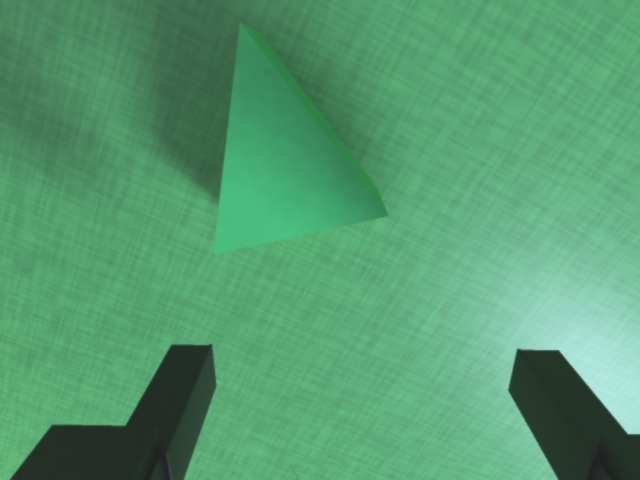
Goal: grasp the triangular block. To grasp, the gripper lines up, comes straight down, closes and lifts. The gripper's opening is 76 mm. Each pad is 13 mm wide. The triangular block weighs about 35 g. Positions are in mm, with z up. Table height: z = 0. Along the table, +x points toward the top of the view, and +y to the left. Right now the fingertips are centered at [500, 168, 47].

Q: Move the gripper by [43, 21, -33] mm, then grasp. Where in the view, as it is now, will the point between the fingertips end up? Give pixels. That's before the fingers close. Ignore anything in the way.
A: [286, 171]

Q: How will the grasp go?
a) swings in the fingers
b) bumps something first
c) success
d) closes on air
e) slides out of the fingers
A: c

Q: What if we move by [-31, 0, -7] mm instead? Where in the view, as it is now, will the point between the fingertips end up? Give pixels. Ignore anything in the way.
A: [356, 437]

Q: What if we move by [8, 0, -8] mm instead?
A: [361, 323]

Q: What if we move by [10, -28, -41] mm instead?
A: [436, 264]
